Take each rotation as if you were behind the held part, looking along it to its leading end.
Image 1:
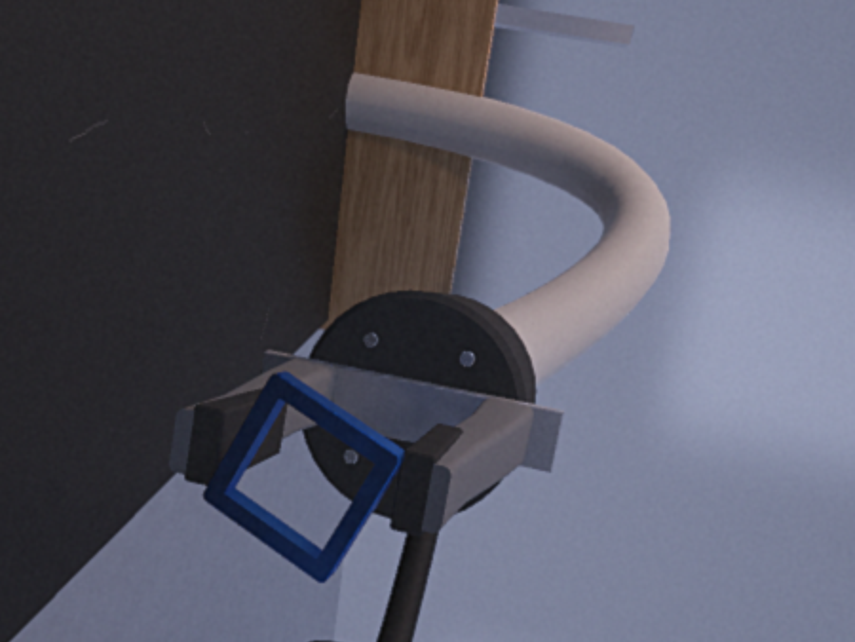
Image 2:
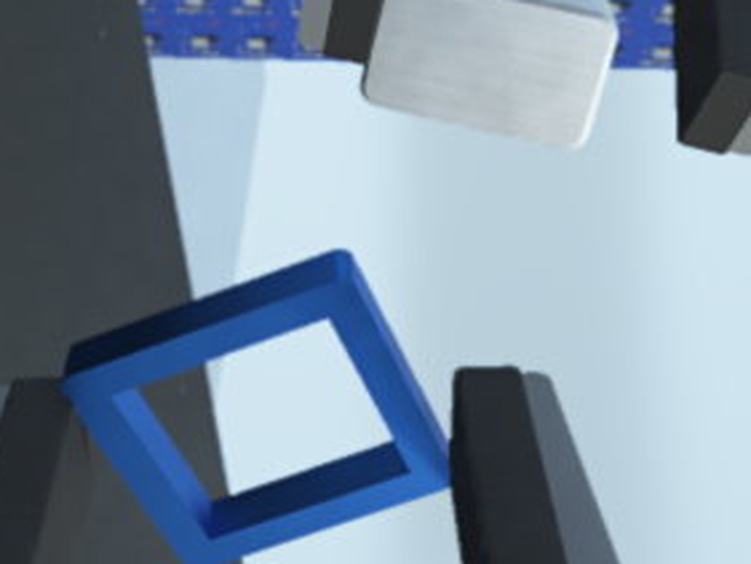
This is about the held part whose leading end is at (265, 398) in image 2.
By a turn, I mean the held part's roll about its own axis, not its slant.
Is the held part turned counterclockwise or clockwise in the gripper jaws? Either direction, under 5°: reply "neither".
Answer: Counterclockwise
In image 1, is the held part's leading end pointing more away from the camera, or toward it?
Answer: Toward
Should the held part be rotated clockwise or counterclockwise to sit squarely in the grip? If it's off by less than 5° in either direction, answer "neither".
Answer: Clockwise
